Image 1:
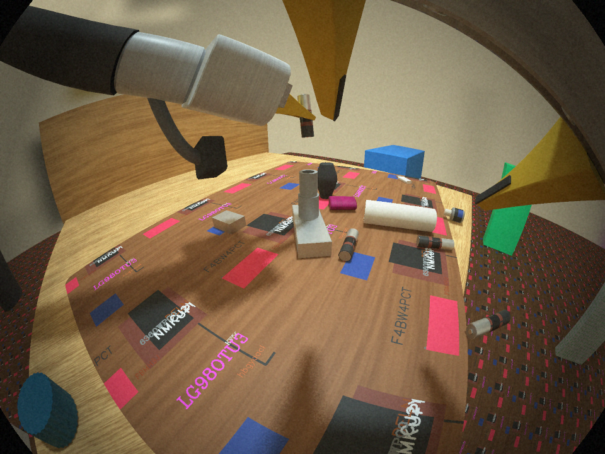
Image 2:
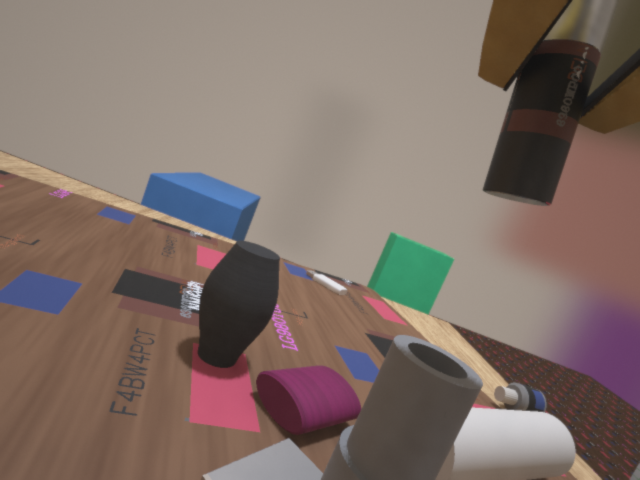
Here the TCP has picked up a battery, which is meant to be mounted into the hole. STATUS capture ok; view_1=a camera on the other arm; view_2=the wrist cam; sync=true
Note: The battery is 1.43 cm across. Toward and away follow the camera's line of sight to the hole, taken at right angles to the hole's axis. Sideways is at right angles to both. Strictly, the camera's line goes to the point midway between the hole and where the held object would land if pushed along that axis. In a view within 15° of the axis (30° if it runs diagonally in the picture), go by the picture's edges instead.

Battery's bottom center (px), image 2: (515, 198)
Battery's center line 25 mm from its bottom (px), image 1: (305, 116)
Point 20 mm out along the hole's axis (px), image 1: (308, 155)
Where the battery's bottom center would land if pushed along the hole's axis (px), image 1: (308, 171)
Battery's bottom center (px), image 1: (307, 137)
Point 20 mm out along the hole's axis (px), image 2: (473, 284)

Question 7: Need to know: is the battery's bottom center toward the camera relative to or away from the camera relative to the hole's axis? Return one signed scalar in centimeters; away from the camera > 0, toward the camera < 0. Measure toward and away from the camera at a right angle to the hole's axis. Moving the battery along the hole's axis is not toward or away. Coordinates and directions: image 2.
0.00
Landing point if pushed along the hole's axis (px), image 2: (437, 359)
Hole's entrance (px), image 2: (437, 359)
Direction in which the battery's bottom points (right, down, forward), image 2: [-0.25, 0.96, 0.13]
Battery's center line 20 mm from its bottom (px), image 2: (543, 109)
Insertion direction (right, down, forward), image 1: [0.02, 0.88, 0.48]
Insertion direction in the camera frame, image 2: [-0.38, 0.92, 0.14]

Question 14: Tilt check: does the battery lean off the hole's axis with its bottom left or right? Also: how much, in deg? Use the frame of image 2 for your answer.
8° right
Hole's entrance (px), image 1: (308, 171)
